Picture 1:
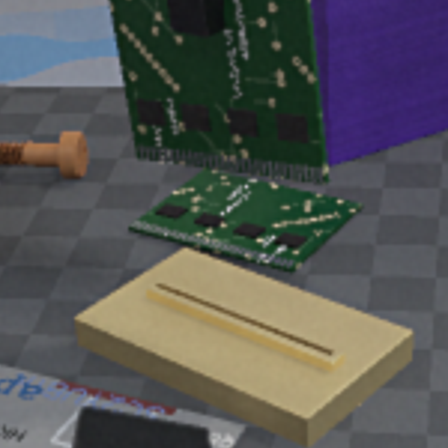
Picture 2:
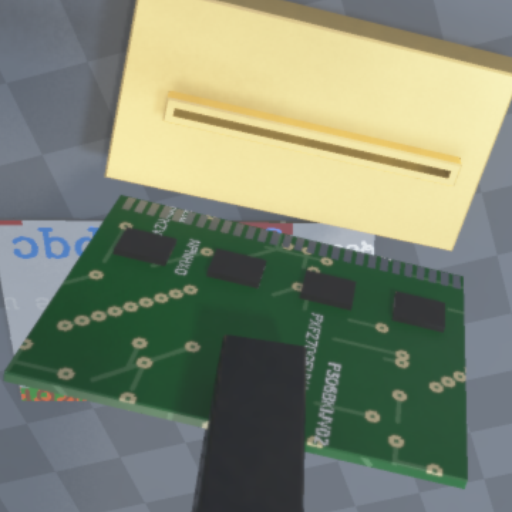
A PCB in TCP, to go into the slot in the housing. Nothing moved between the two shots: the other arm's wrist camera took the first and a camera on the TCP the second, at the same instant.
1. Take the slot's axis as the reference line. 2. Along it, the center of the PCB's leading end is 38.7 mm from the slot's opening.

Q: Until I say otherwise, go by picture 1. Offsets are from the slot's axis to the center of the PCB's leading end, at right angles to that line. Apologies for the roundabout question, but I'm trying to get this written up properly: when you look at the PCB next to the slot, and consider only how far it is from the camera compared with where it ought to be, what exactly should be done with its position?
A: Move it closer to the camera
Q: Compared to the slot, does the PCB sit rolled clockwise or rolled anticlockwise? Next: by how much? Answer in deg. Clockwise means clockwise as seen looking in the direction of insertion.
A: Anticlockwise, 3°
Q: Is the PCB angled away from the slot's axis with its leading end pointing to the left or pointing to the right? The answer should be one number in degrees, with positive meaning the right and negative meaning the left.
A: 4
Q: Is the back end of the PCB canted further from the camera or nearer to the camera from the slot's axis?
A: Further
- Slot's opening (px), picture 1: (240, 317)
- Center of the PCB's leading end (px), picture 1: (228, 170)
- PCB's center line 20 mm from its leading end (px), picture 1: (216, 89)
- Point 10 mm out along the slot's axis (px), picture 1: (238, 283)
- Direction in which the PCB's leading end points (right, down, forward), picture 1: [0.14, 0.86, 0.49]
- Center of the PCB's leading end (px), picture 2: (292, 239)
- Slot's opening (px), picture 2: (315, 144)
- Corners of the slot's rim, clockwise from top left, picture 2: (177, 108), (449, 170), (446, 178), (175, 116)
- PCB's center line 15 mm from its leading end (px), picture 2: (276, 293)
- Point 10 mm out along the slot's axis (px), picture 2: (314, 170)
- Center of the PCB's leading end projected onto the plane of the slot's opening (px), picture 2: (299, 125)
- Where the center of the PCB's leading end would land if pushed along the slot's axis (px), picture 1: (237, 306)
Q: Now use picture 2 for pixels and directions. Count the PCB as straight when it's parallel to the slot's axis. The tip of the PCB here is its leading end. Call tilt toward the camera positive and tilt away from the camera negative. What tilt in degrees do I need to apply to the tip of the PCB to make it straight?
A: +3°
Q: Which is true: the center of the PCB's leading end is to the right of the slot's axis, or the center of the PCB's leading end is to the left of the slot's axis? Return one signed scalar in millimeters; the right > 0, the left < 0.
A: -3
